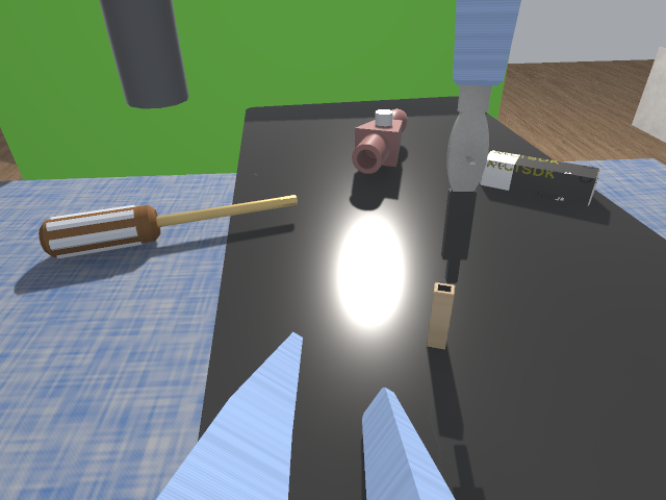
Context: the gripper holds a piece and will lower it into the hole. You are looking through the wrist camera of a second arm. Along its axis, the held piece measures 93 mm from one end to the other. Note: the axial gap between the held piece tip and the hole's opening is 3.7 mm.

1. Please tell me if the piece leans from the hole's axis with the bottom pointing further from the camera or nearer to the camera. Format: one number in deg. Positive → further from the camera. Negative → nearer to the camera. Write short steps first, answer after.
Bottom at [450, 281]
50 mm back along its center line: [468, 145]
If it were straight, that would be at [471, 150]
The difference has a component of 5.0 px further from the camera
At about 1.15 px/mm, that's 5.0 / 1.15 = 4.3 mm
Its rear end leans asin(4.3 / 50) = 5° that way, so its bottom points nearer to the camera
Answer: -5
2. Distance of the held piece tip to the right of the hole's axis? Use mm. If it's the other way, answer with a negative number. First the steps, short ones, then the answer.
Bottom at [450, 281], hole at [444, 288]
Gap along the axis ≈ 3.7 mm
Pushed straight in, it lands at [449, 289]
Its miss has a component of 5.2 px to the right
Scale that way ≈ 2.8 px/mm
Offset = 5.2 / 2.8 = 1.9 mm
Answer: 1.9
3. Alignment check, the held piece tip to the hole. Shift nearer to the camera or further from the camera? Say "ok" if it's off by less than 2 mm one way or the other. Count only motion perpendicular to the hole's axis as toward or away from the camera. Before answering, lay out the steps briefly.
Bottom at [450, 281], hole at [444, 288]
Gap along the axis ≈ 3.7 mm
Pushed straight in, it lands at [449, 289]
Its miss has a component of 0.3 px nearer to the camera
Scale that way ≈ 1.65 px/mm
Offset = 0.3 / 1.65 = 0.2 mm
Answer: ok
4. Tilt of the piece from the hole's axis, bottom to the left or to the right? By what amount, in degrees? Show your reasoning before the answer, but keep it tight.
Bottom at [450, 281]
50 mm back along its center line: [468, 145]
If it were straight, that would be at [471, 150]
The difference has a component of 4.3 px to the left
At about 3.39 px/mm, that's 4.3 / 3.39 = 1.3 mm
Its rear end leans asin(1.3 / 50) = 1° that way, so its bottom points to the right
Answer: right, 1 degree
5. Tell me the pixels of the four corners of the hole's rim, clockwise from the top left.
[438, 284], [450, 286], [450, 291], [438, 290]
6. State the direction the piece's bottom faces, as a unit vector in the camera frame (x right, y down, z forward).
[0.02, 0.88, 0.47]
